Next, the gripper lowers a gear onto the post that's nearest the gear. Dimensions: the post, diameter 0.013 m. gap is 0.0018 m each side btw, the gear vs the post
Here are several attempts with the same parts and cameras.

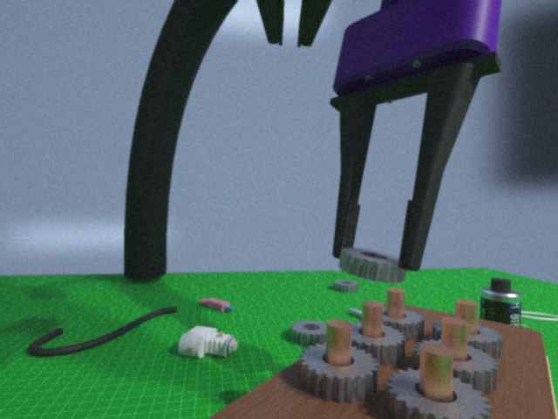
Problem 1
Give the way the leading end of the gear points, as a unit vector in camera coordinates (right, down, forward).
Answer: [-0.15, 0.98, 0.09]

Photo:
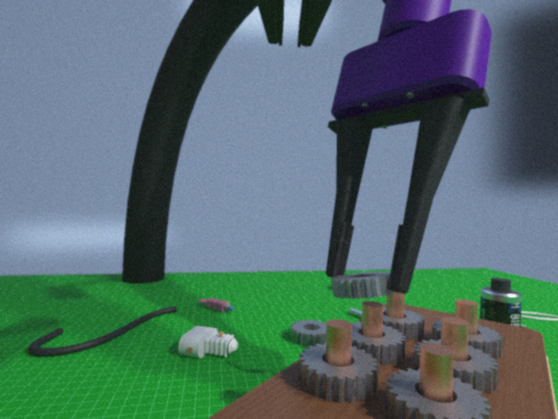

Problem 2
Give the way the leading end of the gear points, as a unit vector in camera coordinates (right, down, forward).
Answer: [0.11, 0.99, -0.11]

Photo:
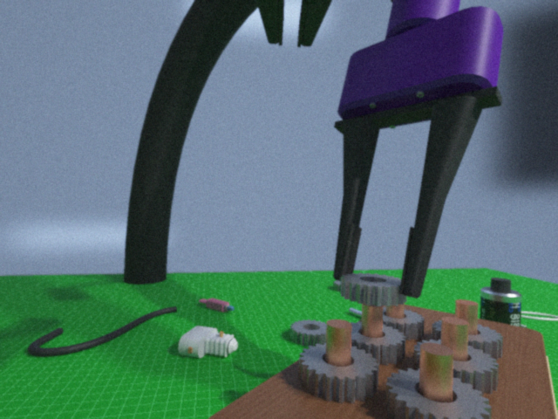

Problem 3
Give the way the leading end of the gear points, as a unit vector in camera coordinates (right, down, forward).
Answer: [-0.03, 1.00, 0.00]

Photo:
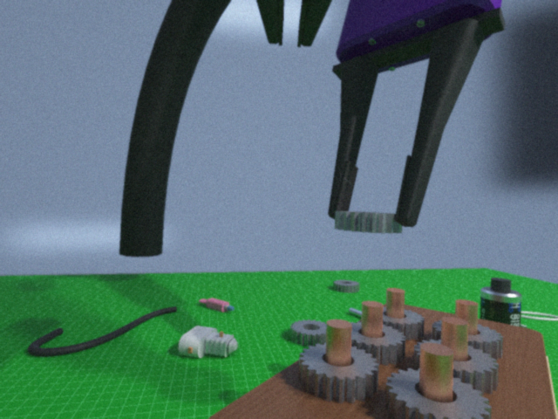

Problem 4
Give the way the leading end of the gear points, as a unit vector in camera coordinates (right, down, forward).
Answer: [-0.04, 1.00, 0.02]

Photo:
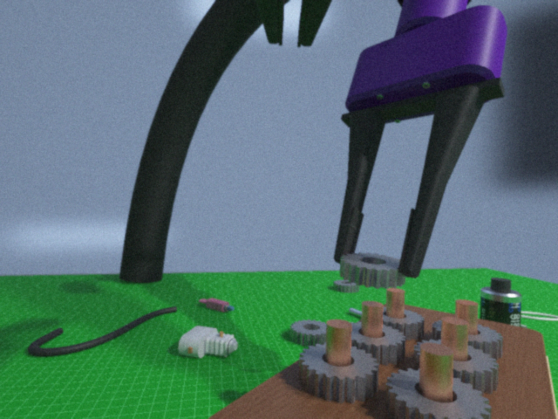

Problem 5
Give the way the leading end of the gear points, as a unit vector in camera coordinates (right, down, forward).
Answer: [-0.04, 0.99, 0.12]

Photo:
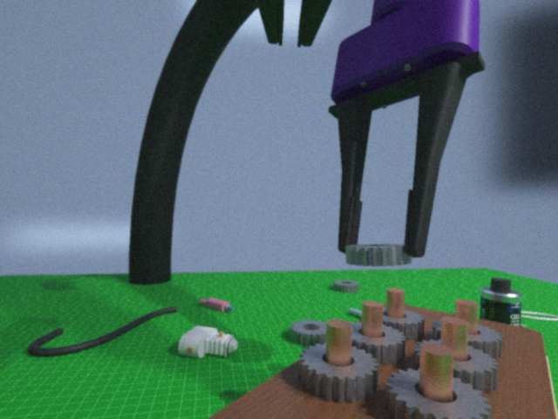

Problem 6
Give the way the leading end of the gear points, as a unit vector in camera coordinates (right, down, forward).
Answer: [0.04, 1.00, -0.06]

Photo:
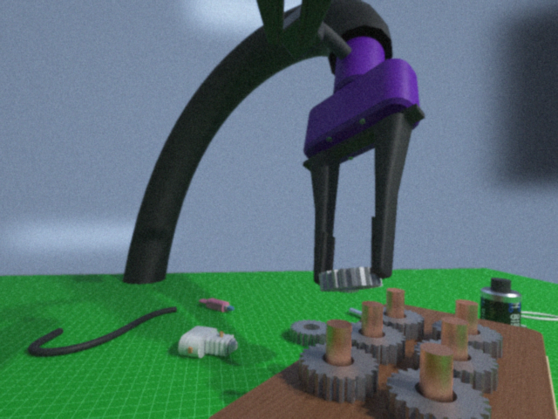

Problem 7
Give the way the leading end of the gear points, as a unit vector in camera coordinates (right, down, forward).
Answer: [0.07, 0.94, -0.32]
